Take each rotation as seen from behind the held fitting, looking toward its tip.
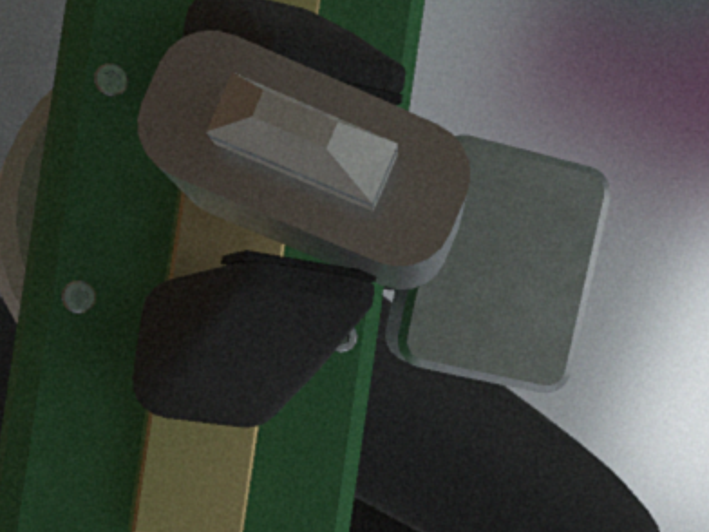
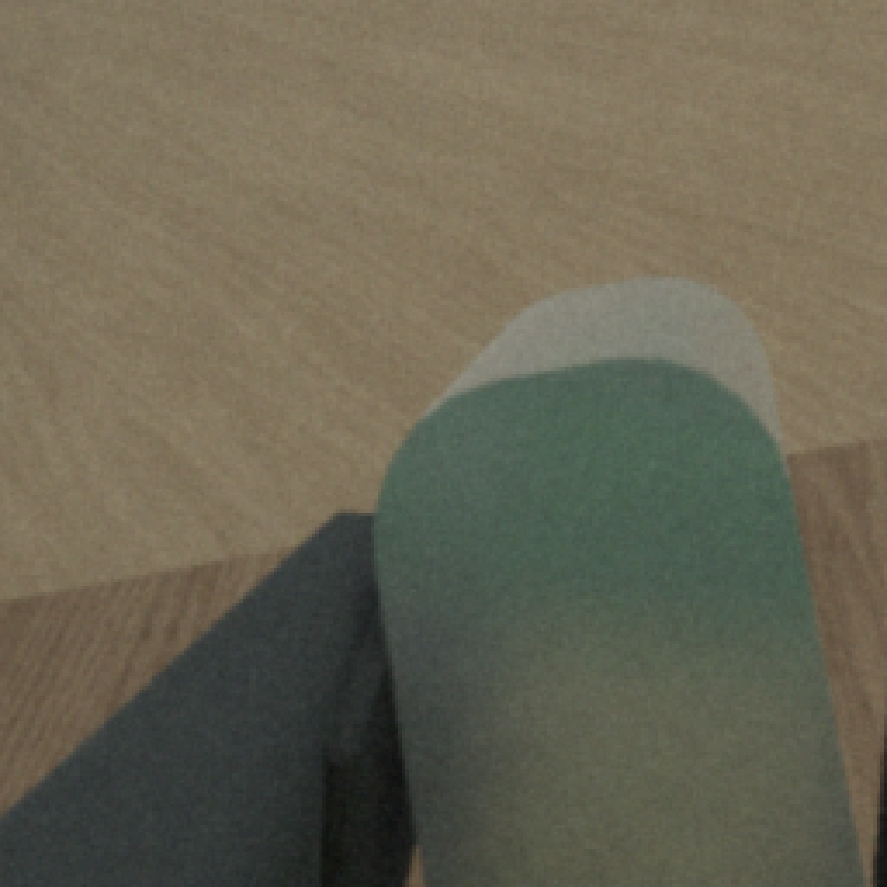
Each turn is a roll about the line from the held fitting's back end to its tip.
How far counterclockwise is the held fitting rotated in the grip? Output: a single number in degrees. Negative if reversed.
+14

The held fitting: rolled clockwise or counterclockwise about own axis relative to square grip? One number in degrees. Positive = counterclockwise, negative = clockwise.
+14

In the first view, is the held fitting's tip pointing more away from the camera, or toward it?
toward
